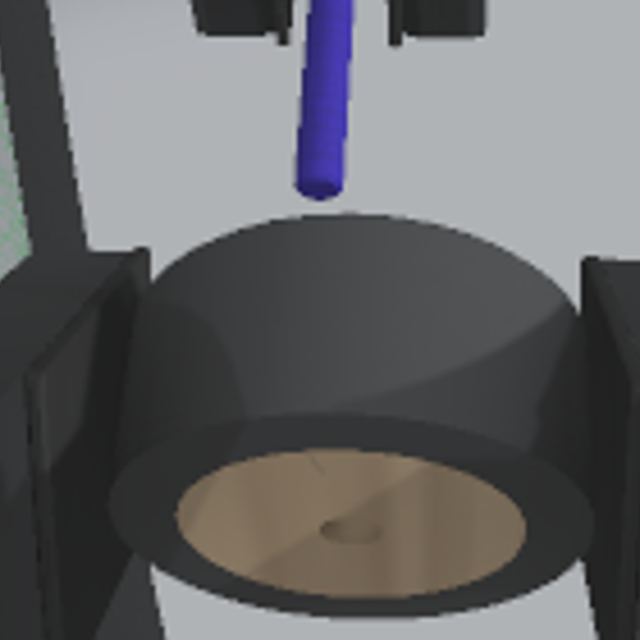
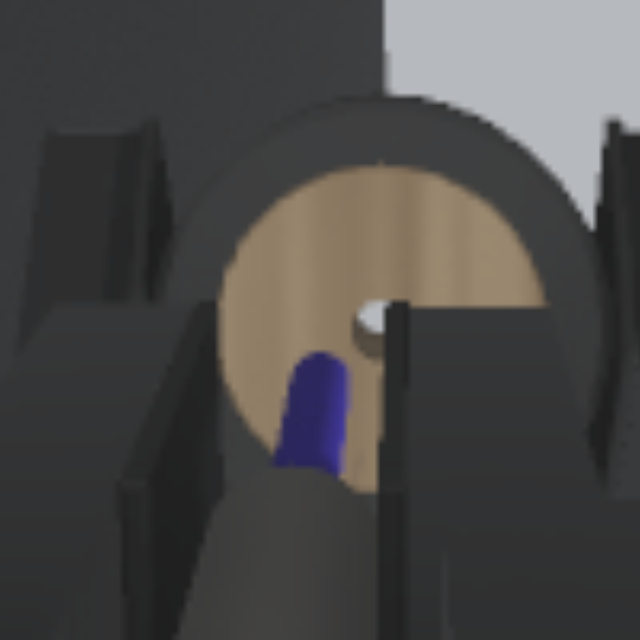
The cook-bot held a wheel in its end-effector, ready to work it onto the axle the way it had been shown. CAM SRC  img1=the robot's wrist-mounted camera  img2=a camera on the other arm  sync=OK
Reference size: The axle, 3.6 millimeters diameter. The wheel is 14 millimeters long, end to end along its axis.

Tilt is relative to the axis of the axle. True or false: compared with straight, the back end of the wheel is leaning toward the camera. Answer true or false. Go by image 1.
true
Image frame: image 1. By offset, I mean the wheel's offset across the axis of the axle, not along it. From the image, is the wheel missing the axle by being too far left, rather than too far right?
No
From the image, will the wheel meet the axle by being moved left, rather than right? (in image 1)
Yes
